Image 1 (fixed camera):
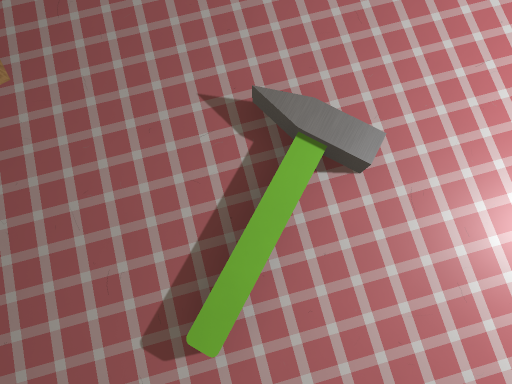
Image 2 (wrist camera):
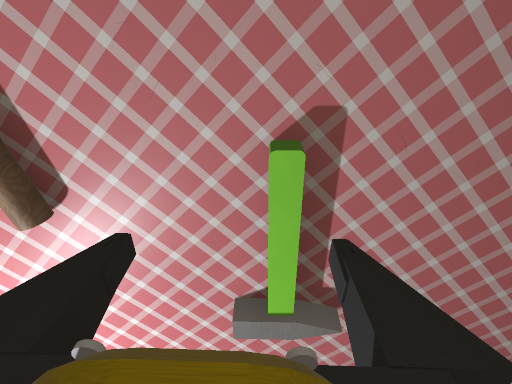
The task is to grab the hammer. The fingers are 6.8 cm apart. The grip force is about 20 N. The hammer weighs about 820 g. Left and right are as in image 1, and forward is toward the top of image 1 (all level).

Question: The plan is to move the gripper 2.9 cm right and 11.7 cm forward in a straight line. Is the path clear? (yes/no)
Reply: yes
